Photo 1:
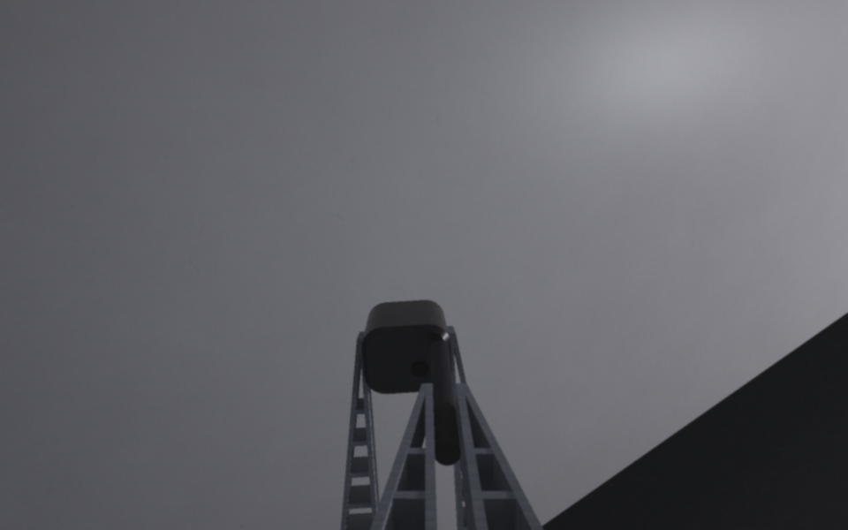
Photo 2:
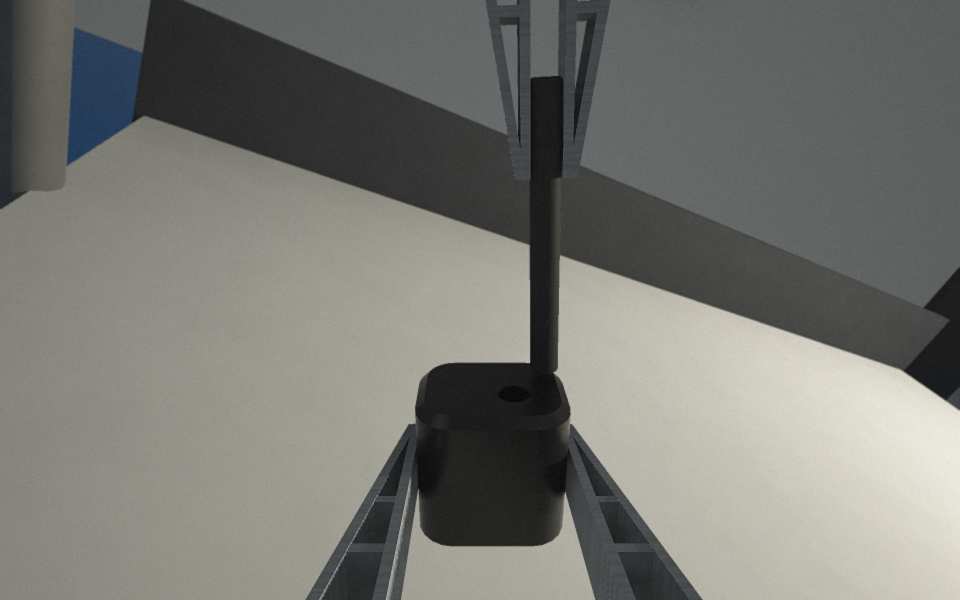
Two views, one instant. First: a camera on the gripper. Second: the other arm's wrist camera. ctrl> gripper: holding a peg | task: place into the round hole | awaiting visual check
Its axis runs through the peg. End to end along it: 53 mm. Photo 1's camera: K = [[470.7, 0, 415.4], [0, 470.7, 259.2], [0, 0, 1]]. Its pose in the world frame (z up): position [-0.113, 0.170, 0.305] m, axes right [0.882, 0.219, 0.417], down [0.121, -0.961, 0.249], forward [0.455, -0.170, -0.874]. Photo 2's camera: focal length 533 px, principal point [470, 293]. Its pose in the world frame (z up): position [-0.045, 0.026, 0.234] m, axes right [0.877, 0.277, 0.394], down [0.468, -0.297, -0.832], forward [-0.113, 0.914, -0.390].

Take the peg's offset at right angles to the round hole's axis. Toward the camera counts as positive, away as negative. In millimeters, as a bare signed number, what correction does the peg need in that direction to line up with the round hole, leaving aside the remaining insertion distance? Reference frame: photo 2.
8

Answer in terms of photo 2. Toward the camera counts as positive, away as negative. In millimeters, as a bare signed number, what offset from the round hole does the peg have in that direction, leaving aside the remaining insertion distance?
-8

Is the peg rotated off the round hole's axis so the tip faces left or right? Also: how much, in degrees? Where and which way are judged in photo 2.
right, 2°

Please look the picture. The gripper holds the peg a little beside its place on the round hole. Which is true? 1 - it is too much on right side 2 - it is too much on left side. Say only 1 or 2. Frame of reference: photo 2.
1

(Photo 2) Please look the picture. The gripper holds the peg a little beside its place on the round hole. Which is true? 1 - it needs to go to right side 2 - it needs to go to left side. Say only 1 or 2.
2
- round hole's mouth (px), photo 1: [419, 368]
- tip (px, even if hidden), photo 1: [439, 347]
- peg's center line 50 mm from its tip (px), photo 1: [446, 445]
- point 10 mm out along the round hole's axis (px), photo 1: [420, 383]
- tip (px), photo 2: [543, 369]
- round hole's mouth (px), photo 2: [513, 393]
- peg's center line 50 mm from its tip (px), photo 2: [545, 97]
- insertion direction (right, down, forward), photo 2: [0.00, 0.94, 0.35]
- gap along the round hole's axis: 1 mm
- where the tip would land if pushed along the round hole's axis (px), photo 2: [543, 374]
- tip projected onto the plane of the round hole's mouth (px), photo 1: [439, 346]

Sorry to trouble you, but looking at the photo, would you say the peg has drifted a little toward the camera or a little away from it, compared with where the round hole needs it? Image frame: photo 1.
toward

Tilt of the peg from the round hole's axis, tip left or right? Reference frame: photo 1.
right

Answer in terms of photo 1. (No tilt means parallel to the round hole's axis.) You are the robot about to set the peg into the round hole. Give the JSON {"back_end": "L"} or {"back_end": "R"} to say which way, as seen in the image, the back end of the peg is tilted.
{"back_end": "L"}
